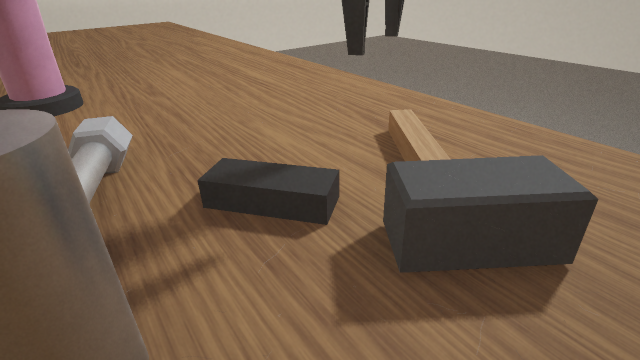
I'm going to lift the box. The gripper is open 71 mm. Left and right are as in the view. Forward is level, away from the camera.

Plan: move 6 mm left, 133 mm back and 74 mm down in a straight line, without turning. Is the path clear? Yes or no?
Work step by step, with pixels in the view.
Path of the gripper's tip: [375, 44] to [392, 254]
Height above the table: 102 mm to 28 mm
After 118 mm, a finger hits the mallet at [411, 163].
Answer: No
